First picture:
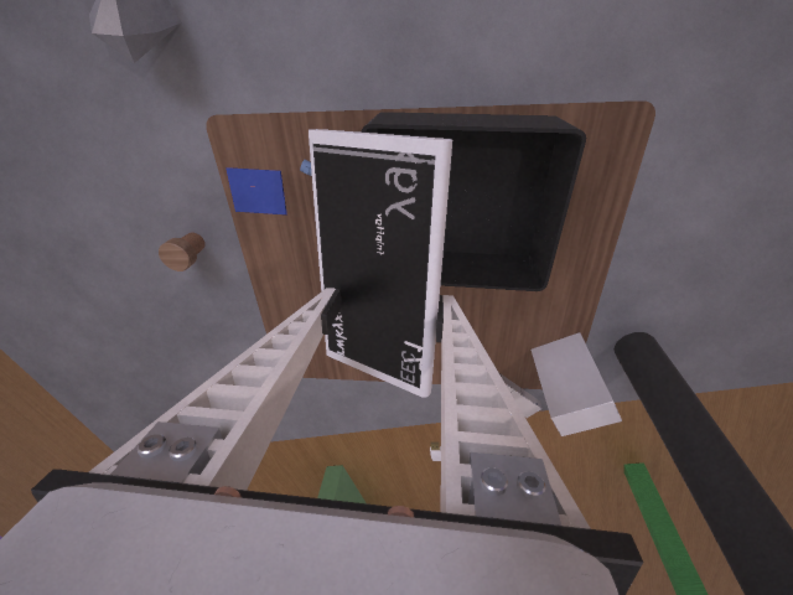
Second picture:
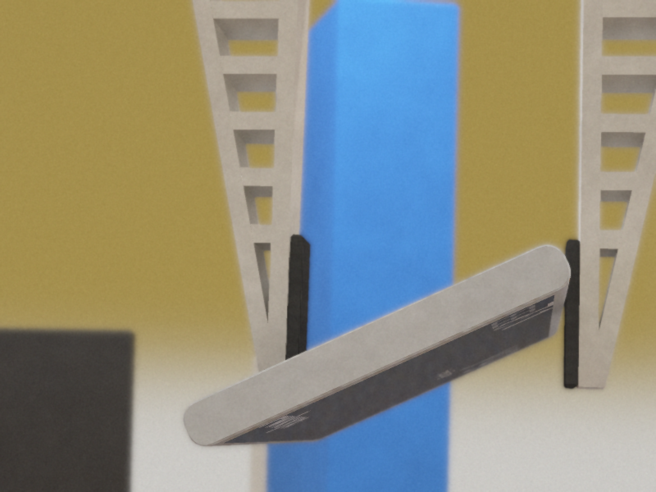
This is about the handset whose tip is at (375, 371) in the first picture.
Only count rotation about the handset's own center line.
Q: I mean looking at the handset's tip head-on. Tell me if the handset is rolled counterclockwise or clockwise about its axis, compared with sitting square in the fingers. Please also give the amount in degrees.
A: counterclockwise, 26°
